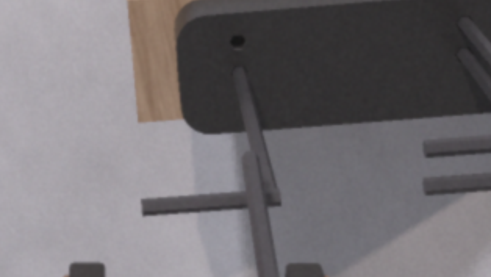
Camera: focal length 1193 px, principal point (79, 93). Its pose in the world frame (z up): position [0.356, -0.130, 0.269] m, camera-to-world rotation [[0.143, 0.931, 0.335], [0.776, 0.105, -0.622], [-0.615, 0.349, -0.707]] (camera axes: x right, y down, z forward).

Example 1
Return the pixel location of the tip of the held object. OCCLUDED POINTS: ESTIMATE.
(250, 157)
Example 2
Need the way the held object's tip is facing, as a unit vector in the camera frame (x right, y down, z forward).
[0.06, -0.40, 0.91]
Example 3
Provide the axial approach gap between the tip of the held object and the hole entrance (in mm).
61.7
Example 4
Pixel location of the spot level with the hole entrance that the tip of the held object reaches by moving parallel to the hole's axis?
(223, 43)
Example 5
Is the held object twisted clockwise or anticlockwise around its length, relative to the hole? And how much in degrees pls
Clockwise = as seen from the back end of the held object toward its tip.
Can't tell exactly from this view: somewhere between 20.0° clockwise and 8.0° anticlockwise. A closer look or another angle would help.
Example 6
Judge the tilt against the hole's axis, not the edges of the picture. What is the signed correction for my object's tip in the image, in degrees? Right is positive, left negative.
-1.9°
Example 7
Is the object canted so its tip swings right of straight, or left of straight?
Right
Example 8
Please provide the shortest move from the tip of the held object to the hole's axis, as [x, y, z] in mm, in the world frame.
[0.2, 2.6, -1.9]
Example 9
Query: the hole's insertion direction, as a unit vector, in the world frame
[-0.03, -0.59, -0.81]
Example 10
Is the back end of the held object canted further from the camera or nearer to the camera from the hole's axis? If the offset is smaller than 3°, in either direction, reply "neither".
neither
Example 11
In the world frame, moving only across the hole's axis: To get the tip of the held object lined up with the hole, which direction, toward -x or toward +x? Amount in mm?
0.2 mm +x
